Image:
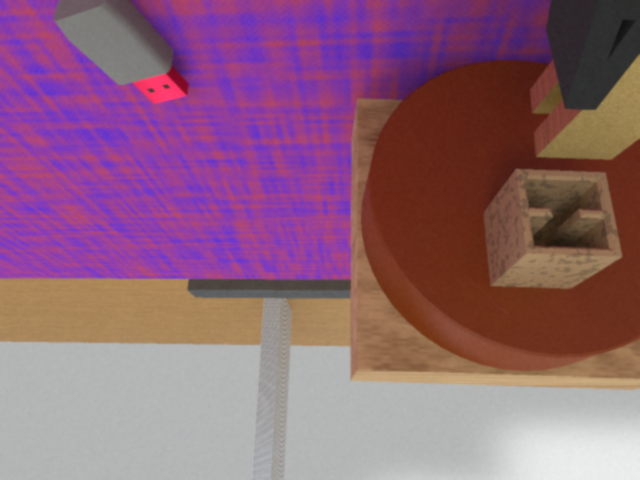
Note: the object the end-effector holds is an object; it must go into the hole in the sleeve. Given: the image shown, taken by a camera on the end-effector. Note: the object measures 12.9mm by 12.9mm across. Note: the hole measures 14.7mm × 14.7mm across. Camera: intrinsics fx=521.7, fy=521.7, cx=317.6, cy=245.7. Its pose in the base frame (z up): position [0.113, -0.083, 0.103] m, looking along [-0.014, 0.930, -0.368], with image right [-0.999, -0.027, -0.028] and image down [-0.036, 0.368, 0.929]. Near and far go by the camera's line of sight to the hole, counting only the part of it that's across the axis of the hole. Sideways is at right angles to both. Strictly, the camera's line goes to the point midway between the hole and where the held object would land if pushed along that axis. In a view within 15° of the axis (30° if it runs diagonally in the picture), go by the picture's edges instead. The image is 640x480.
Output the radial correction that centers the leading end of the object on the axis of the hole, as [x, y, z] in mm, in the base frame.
[-6.2, 0.0, 8.6]

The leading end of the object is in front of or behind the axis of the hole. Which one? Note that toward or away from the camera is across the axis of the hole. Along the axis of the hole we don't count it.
behind

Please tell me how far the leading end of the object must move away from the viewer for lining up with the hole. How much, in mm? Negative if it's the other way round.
-2.0

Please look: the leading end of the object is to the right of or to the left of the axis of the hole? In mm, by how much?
10.4 mm left

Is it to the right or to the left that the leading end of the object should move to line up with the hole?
right

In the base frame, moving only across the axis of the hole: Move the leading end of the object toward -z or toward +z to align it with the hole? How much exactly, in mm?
8.6 mm +z

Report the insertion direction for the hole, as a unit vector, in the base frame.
[0.00, 1.00, 0.00]

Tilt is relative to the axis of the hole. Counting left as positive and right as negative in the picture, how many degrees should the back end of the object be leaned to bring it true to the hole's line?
4.3°

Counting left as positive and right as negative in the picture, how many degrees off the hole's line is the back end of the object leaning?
-4.3°

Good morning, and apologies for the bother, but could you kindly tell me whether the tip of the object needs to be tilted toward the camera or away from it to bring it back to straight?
Toward

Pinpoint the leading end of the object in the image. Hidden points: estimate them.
[570, 124]

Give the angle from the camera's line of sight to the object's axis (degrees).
37.9

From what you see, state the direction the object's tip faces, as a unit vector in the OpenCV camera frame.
[-0.02, 0.26, 0.97]

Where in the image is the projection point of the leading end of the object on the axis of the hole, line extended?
[614, 168]

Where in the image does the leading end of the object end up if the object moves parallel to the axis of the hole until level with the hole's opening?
[531, 172]
